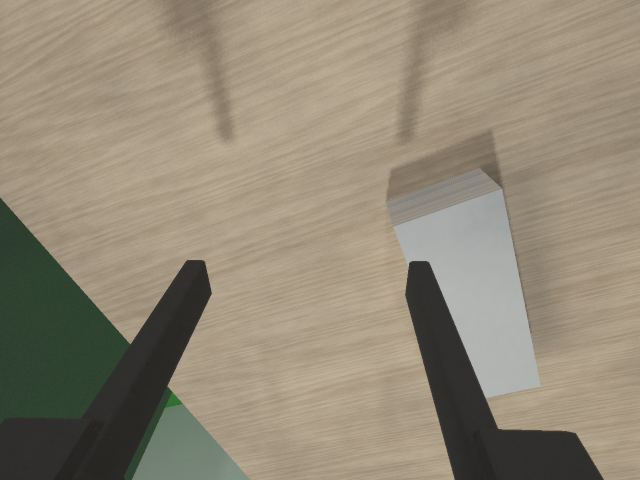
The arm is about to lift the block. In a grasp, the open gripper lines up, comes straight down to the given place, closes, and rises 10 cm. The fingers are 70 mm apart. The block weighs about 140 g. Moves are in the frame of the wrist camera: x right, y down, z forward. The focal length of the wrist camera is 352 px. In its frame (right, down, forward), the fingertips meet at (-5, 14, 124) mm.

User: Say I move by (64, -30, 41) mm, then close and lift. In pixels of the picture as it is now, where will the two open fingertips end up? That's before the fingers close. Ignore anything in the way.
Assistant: (371, 205) and (522, 204)

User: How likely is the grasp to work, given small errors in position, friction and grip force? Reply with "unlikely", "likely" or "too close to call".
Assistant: likely

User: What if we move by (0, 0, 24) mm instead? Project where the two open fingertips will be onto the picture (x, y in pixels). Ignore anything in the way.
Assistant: (226, 271) and (392, 273)

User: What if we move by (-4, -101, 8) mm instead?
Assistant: (204, 8) and (390, 3)

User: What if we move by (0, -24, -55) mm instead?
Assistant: (121, 185) and (477, 184)

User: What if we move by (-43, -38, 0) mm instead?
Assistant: (88, 172) and (284, 171)
